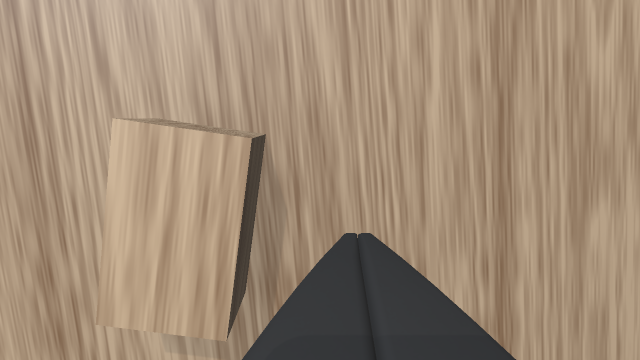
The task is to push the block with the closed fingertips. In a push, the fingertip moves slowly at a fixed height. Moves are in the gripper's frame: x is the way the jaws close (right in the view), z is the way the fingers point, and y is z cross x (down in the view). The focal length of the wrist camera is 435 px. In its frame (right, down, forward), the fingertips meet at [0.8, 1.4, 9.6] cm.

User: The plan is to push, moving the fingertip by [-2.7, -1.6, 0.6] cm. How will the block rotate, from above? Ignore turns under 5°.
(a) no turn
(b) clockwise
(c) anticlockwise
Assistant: c
